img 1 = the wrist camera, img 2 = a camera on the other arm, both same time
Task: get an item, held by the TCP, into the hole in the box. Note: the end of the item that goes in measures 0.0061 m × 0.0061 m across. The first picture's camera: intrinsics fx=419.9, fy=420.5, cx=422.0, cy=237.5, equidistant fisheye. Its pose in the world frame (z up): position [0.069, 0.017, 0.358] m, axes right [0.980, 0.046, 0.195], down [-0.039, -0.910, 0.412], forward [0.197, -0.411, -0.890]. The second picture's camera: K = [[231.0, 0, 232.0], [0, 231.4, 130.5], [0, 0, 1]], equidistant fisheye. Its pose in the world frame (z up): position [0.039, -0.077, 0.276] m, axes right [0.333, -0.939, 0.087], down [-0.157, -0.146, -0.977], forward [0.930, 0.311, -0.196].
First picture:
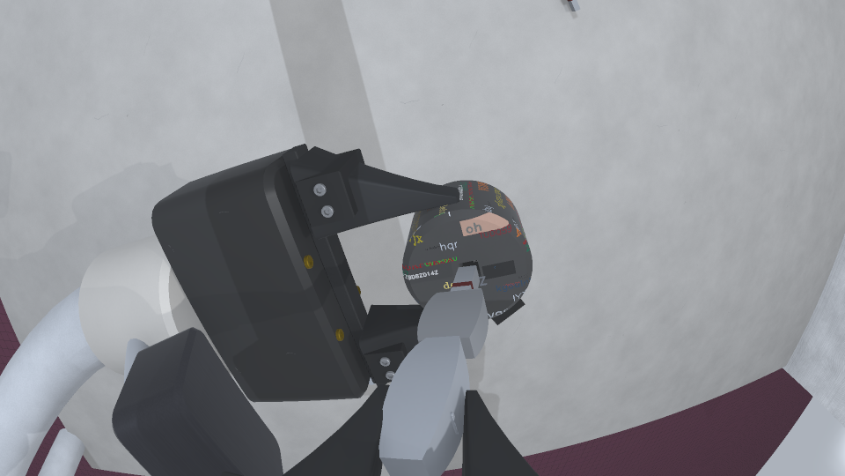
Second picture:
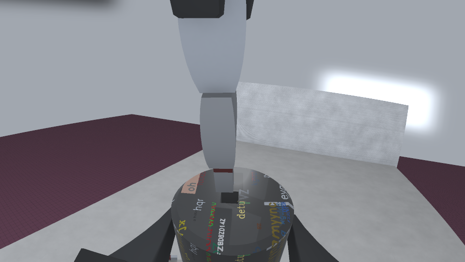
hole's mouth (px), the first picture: [469, 270]
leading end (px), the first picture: [469, 273]
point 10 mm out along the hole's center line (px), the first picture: [470, 285]
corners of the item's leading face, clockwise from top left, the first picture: [458, 266], [476, 264], [479, 280], [462, 282]
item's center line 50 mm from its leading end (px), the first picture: [437, 377]
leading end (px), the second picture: [225, 186]
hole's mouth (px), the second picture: [229, 197]
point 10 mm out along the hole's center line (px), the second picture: [230, 176]
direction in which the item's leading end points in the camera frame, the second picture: [0.02, 0.81, 0.59]
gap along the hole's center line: 5.4 mm
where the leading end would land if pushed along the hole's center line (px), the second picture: [225, 196]
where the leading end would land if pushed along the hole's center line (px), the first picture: [469, 265]

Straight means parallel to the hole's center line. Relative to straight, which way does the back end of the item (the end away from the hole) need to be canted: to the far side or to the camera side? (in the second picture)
Far side

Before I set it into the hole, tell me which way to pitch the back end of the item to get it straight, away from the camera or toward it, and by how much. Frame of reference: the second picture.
Away from the camera by 9°

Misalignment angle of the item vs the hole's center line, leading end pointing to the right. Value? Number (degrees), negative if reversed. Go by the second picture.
3

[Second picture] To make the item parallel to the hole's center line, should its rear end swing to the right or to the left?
right

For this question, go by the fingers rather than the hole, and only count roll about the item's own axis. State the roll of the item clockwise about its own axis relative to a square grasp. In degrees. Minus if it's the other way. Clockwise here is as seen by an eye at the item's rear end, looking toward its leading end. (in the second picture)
-17

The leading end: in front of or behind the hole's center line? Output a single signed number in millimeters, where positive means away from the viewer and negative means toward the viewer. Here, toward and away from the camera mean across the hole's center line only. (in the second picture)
0.1

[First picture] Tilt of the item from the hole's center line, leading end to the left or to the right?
right

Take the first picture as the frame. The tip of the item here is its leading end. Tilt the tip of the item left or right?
Left

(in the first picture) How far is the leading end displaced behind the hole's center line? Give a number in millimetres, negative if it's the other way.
-1.7

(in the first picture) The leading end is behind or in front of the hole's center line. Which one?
in front
